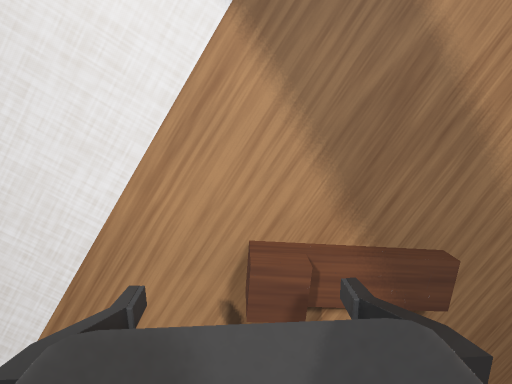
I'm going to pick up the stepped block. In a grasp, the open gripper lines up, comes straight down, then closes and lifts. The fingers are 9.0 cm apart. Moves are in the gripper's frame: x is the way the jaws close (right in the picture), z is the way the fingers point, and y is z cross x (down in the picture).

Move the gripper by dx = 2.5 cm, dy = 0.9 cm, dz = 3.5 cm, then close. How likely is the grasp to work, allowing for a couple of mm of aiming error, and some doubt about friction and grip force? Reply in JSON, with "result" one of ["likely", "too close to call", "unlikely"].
{"result": "too close to call"}
